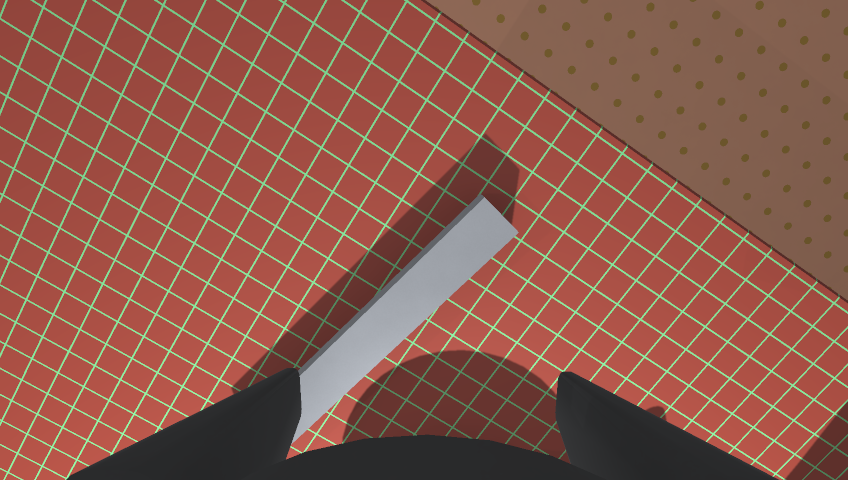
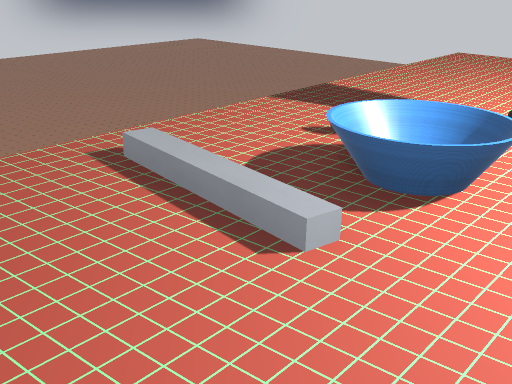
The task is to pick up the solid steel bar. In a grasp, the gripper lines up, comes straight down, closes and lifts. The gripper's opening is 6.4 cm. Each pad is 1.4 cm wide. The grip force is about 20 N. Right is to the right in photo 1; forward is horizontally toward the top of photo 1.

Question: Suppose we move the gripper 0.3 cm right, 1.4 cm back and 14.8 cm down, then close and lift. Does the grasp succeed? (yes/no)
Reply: no

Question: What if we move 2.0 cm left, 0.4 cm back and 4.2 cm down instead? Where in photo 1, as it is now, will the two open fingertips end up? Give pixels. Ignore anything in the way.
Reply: (282, 333) and (463, 335)

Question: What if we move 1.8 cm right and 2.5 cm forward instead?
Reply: (371, 299) and (641, 302)

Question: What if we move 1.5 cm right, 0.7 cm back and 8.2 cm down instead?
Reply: (390, 302) and (532, 304)
